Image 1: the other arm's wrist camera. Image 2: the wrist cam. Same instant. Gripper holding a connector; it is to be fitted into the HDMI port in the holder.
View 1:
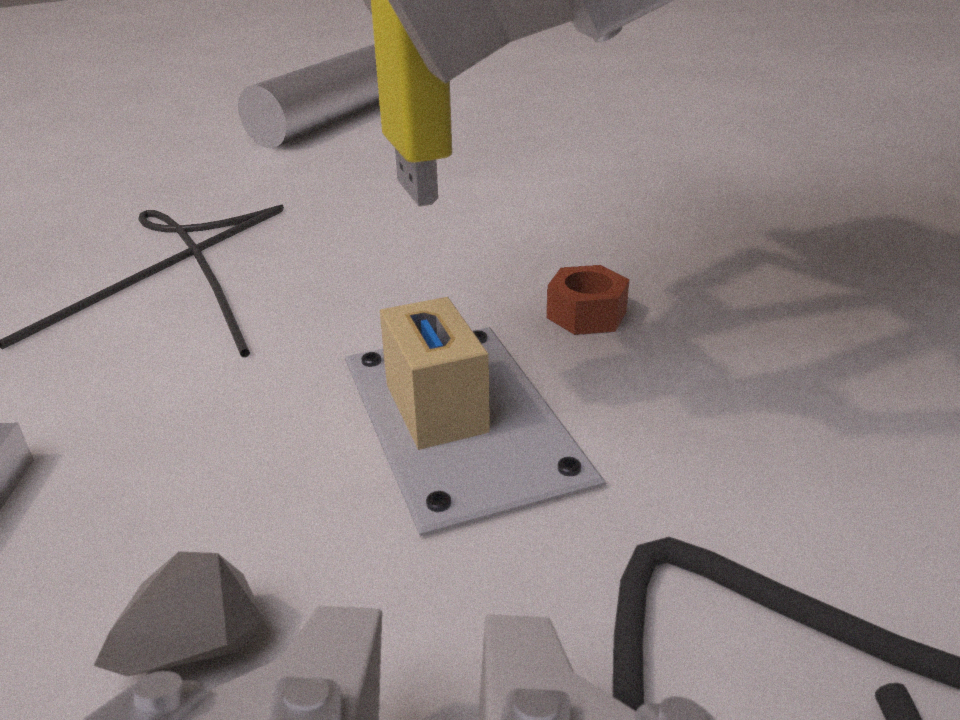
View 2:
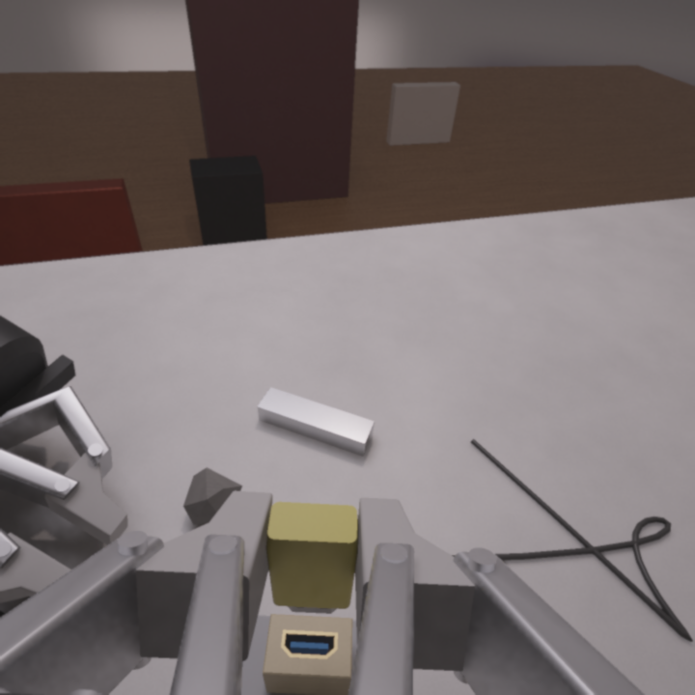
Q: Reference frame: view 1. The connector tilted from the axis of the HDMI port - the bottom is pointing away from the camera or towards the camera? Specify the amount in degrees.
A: 0°

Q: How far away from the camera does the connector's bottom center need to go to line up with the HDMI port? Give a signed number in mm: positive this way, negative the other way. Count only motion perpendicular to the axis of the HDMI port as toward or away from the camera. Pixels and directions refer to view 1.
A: -1

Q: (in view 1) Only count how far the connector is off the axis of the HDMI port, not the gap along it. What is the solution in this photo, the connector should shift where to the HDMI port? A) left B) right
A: B

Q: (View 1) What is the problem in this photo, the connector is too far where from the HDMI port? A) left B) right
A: A
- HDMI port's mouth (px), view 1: (431, 329)
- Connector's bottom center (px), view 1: (419, 192)
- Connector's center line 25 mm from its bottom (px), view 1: (410, 53)
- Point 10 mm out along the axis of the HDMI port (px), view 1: (428, 287)
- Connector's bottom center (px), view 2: (312, 603)
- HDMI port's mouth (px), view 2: (309, 644)
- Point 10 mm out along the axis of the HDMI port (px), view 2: (309, 633)
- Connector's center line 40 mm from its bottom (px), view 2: (313, 527)
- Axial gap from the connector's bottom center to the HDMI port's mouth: 30 mm
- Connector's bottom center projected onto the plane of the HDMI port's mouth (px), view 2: (312, 642)
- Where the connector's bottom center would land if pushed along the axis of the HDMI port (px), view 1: (427, 328)
